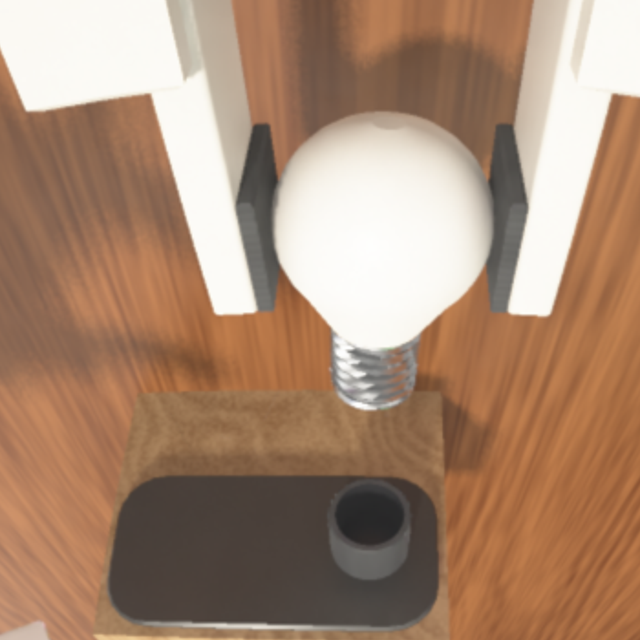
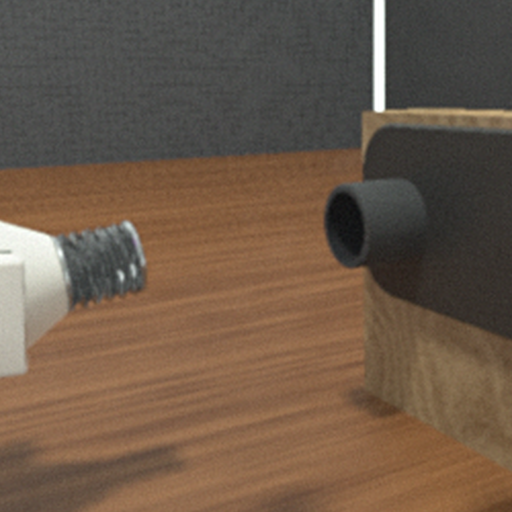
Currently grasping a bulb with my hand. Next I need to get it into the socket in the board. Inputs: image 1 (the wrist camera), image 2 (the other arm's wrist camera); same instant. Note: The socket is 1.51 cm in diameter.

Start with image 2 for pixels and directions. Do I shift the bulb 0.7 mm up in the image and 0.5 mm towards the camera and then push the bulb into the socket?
Not yet. Swing the bulb's tail end 6° up in the image and 3° towards the camera, pivoting on its leading end. Then make that move, and slide it straight in.
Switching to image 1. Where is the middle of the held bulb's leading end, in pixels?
(372, 381)
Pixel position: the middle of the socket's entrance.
(369, 514)
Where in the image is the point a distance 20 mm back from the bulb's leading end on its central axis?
(378, 284)
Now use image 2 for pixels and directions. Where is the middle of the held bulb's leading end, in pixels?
(135, 256)
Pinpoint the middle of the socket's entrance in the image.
(345, 226)
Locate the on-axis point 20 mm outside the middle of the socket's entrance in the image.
(260, 237)
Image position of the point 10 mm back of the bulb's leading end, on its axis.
(79, 269)
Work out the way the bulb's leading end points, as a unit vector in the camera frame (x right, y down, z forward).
[0.85, -0.22, 0.48]
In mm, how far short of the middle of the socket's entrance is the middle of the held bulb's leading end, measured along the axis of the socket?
45.1 mm
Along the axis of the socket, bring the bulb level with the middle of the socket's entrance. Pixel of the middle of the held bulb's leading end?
(344, 230)
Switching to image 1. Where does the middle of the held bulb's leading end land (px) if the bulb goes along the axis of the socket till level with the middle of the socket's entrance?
(371, 510)
